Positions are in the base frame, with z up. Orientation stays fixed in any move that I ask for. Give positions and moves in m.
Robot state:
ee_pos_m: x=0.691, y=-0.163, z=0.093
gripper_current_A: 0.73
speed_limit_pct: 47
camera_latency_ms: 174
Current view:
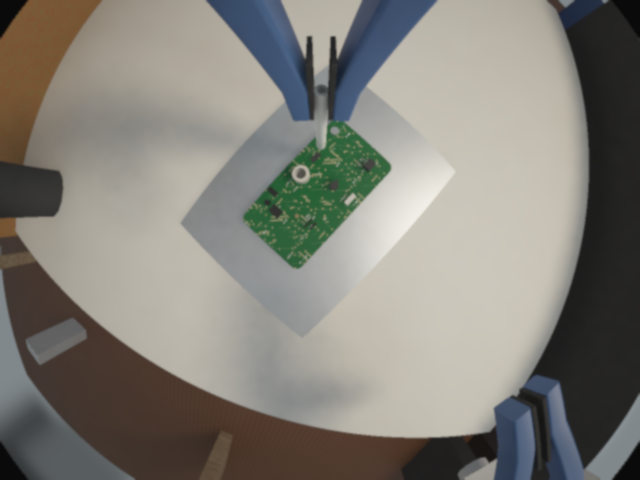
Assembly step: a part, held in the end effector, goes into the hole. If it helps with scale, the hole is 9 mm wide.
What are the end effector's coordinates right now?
x=0.691, y=-0.163, z=0.093
